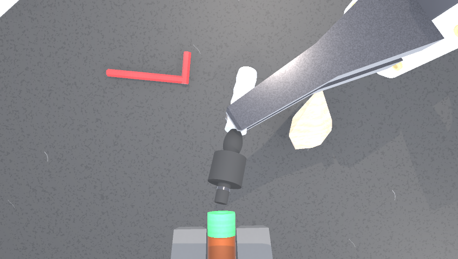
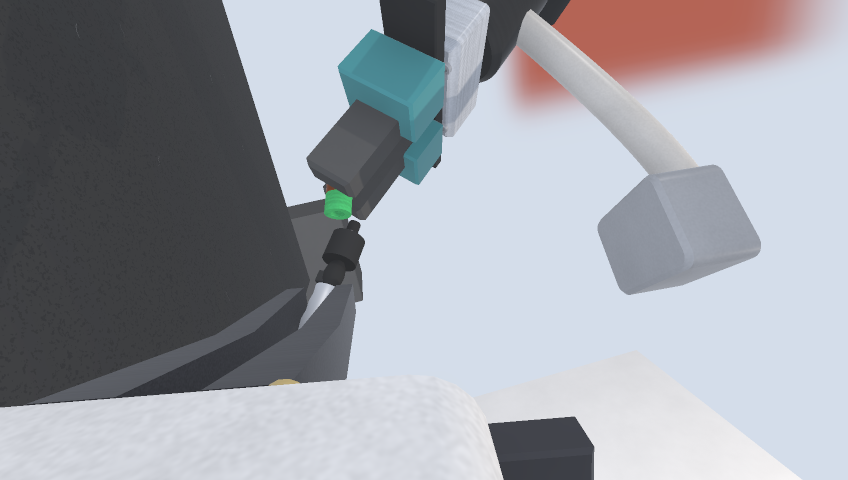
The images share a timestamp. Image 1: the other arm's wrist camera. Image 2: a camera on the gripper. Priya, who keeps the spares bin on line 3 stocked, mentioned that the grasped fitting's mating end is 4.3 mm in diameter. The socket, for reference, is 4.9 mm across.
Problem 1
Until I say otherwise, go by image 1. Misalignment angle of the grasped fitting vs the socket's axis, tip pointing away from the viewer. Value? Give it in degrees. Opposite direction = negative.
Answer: -14

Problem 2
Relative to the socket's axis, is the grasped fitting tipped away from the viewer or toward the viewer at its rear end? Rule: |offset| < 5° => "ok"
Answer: Away

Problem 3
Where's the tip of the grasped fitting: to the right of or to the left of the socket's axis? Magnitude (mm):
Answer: Left, 0.2 mm

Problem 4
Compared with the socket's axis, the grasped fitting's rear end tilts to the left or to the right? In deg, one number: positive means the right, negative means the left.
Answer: 13

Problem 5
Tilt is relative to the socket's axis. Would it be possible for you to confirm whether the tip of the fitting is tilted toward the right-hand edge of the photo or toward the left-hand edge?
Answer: It is tilted toward the left-hand edge.

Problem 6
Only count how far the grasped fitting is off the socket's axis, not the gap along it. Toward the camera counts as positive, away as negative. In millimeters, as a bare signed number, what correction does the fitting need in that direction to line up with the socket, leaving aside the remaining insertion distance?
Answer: -6.4
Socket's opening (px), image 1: (221, 212)
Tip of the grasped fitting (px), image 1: (220, 203)
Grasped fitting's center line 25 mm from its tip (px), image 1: (235, 133)
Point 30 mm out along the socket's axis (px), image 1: (220, 126)
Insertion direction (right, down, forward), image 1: [0.02, 0.99, -0.16]
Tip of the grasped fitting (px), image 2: (355, 223)
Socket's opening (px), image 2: (337, 214)
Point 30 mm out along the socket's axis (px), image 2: (331, 297)
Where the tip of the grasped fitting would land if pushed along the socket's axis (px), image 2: (355, 213)
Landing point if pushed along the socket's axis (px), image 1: (220, 215)

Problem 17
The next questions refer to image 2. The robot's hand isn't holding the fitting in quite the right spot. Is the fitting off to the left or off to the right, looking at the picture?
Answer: It's off to the right.

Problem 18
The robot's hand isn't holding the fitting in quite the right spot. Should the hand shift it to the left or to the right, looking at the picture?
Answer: It should shift it to the left.
